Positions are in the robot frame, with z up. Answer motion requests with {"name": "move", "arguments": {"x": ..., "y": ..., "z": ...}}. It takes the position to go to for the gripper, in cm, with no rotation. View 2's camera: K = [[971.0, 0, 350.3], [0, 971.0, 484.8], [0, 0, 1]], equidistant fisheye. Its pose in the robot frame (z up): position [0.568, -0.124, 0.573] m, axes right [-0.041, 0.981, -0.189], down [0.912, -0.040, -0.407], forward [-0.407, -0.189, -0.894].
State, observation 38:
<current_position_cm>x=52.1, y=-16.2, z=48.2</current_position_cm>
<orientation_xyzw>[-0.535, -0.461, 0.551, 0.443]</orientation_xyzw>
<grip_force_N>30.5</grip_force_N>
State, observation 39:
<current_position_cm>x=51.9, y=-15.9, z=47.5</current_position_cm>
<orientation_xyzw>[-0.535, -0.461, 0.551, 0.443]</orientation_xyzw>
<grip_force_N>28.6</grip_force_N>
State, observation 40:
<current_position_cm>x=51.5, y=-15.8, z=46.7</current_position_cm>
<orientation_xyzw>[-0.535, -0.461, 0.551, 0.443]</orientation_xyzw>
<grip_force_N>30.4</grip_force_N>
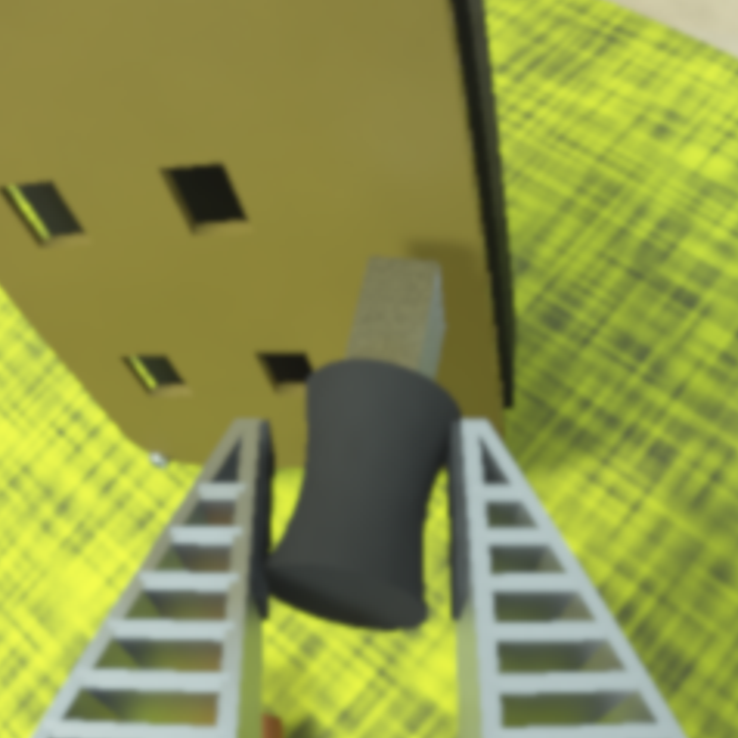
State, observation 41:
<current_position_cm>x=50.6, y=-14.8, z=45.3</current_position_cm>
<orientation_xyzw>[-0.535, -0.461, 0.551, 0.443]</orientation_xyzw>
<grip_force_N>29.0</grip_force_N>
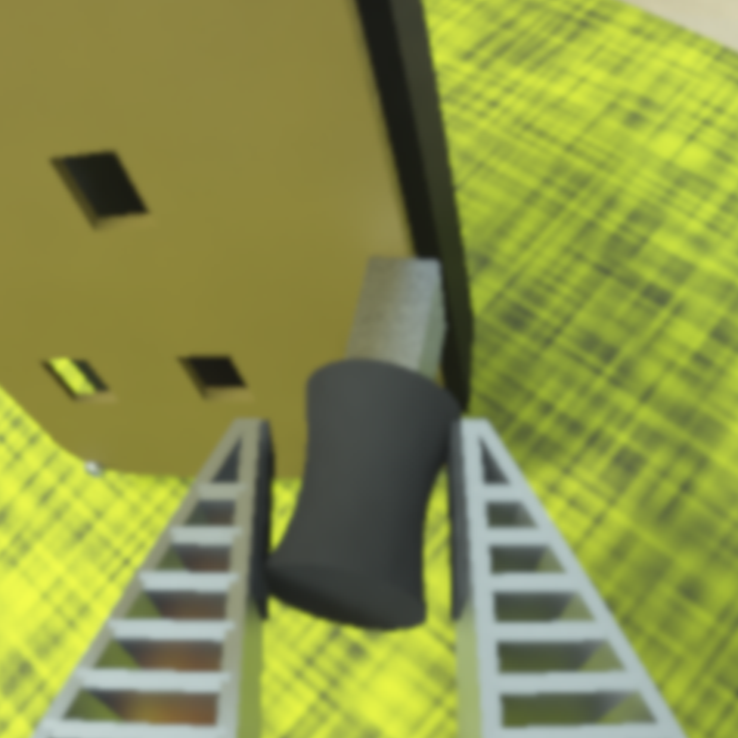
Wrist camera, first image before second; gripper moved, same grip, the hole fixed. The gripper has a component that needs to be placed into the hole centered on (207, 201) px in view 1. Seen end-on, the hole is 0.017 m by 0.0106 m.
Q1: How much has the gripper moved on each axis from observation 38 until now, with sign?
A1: x=-1.5, y=1.4, z=-2.9
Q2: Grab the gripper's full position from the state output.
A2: x=50.6, y=-14.8, z=45.3
